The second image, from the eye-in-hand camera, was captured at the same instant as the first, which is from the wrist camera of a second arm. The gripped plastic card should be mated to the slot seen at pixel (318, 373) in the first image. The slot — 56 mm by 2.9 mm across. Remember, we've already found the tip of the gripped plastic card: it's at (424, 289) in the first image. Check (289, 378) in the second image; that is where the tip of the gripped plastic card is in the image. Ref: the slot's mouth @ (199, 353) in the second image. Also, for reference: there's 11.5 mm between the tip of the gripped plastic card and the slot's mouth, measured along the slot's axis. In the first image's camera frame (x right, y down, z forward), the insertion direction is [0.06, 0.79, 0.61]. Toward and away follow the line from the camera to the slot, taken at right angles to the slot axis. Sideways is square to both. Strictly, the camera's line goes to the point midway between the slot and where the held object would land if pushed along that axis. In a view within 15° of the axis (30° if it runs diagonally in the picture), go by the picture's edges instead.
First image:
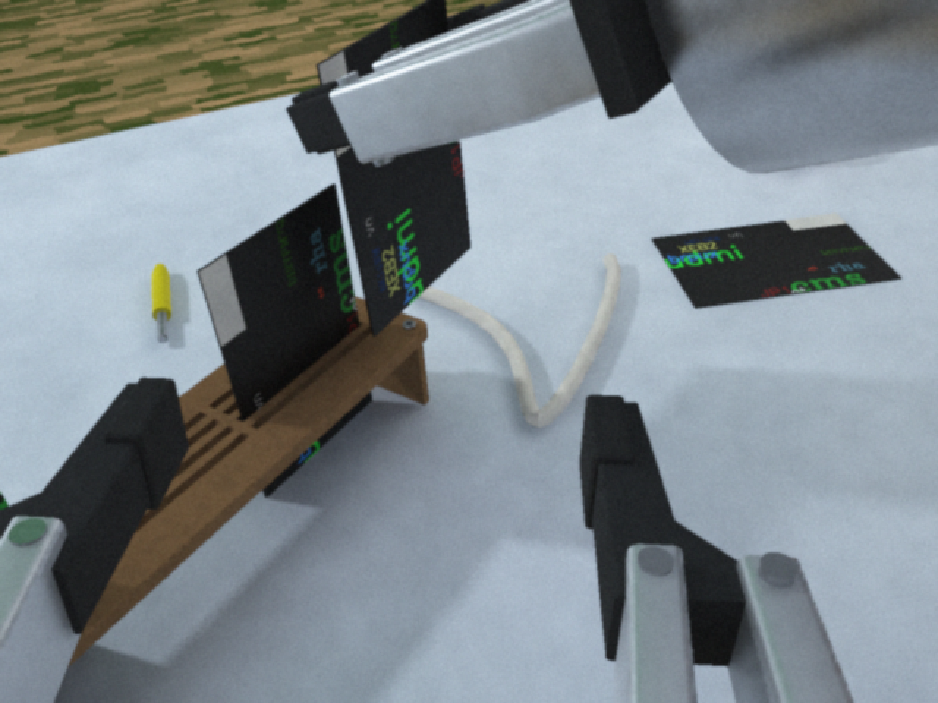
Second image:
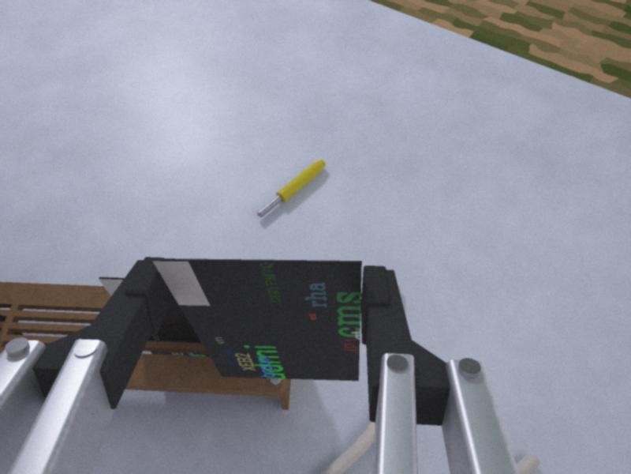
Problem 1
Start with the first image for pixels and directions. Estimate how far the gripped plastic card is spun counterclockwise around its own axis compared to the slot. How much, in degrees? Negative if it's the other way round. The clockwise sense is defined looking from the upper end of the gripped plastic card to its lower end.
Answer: 0

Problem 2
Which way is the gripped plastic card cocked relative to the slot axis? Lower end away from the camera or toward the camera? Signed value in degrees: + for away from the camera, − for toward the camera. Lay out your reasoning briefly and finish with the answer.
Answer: Lower end at (424, 289)
50 mm back along its center line: (403, 150)
If it were straight, that would be at (409, 146)
The difference has a component of 2.6 px toward the camera
At about 1.51 px/mm, that's 2.6 / 1.51 = 1.7 mm
Its upper end leans asin(1.7 / 50) = 2° that way, so its lower end points away from the camera
Final answer: 2

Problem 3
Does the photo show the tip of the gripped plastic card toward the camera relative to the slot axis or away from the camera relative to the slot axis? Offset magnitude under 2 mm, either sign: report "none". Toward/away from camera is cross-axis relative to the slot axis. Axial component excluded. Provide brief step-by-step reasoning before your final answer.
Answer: The first image: lower end at (424, 289), slot at (318, 373)
The second image: lower end at (289, 378), slot at (199, 353)
Let g be the gap along the axis, d the offset away from the first image's camera, and s the offset to the right in the first image
s ≈ 37.4 mm
In the first image it looks 19.3 mm out along the axis: 0.79 g + 0.62 d - 0.05 s = 19.3
In the second image it looks 25.8 mm across the axis (right is positive): 0.99 d + 0.16 s = 25.8
Solving: g = 11.1 mm, d = 20.0 mm
Final answer: Away

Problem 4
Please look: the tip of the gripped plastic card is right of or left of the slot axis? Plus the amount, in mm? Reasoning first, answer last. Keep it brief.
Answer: Lower end at (424, 289), slot at (318, 373)
Gap along the axis ≈ 11.5 mm
Pushed straight in, it lands at (428, 318)
Its miss has a component of 117.2 px right
Scale that way ≈ 3.13 px/mm
Offset = 117.2 / 3.13 = 37.4 mm
Final answer: 37.4 mm right

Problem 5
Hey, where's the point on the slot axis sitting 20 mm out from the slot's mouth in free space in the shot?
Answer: (306, 321)

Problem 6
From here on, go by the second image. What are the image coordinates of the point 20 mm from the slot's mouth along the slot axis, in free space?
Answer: (190, 333)

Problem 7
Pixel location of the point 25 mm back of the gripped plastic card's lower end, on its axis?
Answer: (282, 353)

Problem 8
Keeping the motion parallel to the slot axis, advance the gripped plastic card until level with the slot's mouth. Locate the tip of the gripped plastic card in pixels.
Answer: (291, 387)

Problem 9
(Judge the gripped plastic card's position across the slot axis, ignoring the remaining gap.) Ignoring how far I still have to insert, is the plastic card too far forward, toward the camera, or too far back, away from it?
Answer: It's too far forward.

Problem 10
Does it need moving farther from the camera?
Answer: Yes.
